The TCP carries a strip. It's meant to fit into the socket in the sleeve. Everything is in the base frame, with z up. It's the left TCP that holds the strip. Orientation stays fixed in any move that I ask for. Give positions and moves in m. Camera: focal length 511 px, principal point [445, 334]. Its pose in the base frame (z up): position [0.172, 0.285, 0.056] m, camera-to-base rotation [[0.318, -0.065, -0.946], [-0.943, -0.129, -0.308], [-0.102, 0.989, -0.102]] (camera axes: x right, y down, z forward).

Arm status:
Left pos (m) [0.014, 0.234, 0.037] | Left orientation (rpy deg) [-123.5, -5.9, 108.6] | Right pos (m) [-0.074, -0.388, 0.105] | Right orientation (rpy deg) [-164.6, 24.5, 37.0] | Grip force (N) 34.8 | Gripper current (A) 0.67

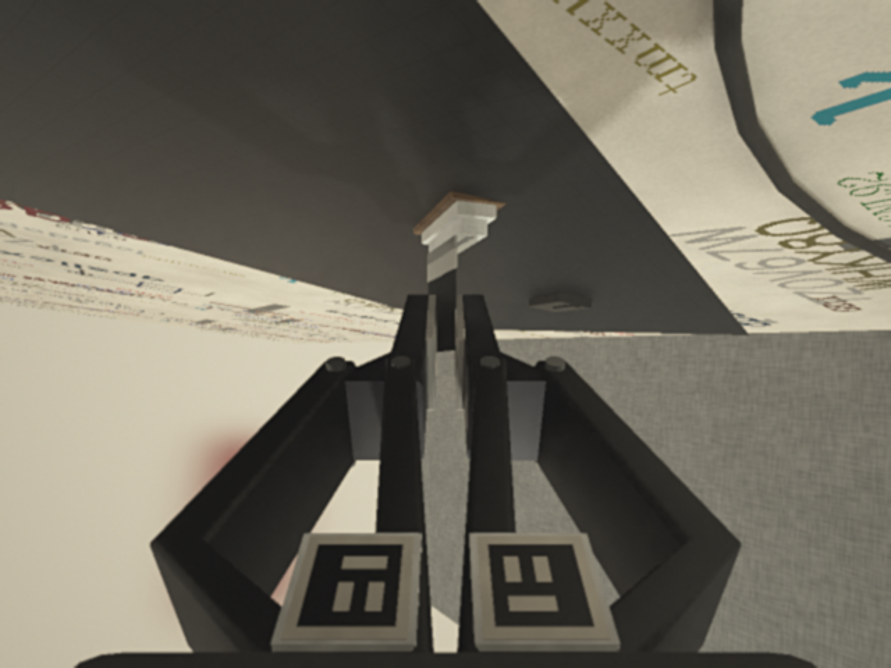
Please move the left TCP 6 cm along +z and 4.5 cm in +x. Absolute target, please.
[0.059, 0.234, 0.097]
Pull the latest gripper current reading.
0.67 A
